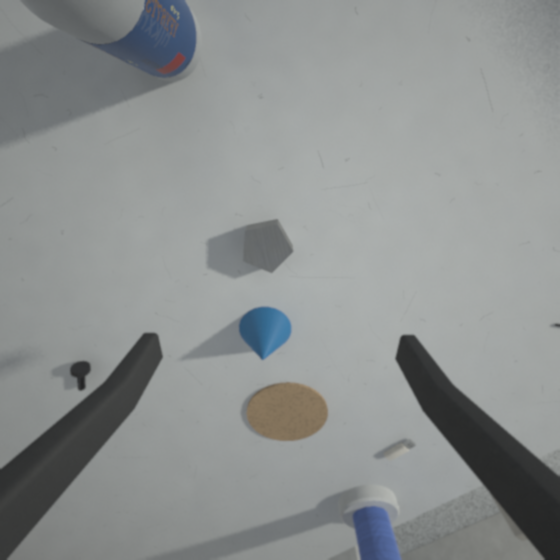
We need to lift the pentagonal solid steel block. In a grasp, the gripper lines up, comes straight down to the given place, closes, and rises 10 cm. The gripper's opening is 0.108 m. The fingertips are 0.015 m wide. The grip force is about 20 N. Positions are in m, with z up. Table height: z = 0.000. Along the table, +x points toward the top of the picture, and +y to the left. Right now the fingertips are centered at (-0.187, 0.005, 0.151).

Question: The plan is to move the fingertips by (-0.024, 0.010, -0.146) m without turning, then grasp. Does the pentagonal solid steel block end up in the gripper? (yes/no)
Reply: no

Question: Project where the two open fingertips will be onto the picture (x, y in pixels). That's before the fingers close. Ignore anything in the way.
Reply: (212, 266) and (325, 267)

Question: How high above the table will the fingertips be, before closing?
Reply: 0.004 m

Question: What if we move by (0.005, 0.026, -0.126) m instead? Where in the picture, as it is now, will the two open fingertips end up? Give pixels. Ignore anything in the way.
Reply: (185, 244) and (313, 245)

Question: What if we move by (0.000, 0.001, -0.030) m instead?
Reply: (180, 311) and (376, 312)

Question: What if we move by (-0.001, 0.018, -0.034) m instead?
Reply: (152, 308) and (343, 310)

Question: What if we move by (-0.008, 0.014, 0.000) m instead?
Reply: (135, 360) and (365, 362)
